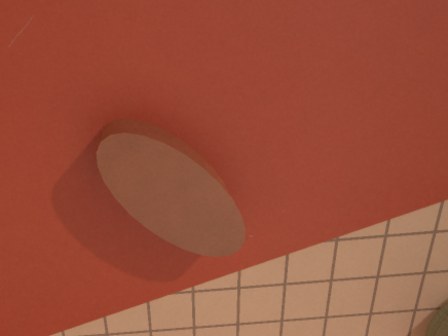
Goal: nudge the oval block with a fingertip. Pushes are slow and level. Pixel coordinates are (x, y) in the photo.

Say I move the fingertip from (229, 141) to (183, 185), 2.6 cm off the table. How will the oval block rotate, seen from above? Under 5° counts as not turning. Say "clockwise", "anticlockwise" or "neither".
neither
